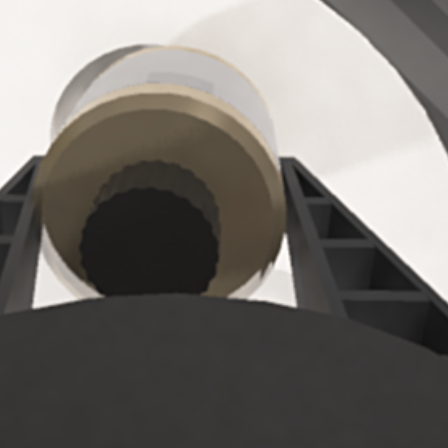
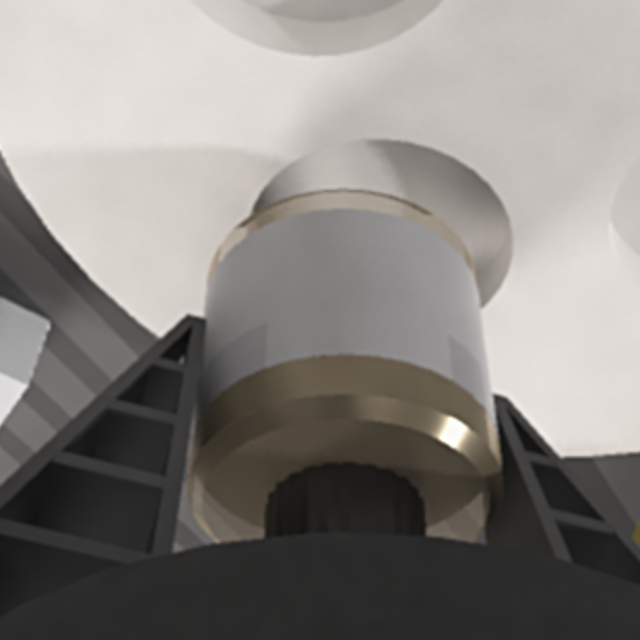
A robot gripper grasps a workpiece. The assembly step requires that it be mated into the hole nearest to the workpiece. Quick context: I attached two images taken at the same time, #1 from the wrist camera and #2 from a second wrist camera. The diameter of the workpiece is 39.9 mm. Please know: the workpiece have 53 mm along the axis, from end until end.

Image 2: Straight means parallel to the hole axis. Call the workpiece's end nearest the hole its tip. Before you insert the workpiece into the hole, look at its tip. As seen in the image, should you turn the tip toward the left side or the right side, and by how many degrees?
The right side, 5 degrees
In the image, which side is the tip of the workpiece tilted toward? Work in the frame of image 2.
Left
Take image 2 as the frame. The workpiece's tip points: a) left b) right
a
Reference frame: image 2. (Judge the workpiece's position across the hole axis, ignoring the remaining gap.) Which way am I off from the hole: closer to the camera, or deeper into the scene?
Deeper into the scene.
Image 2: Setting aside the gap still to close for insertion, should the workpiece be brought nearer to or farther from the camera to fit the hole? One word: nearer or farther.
nearer
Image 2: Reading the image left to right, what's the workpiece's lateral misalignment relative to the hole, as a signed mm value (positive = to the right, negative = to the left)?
-5.2 mm
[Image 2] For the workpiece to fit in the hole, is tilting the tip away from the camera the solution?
Yes
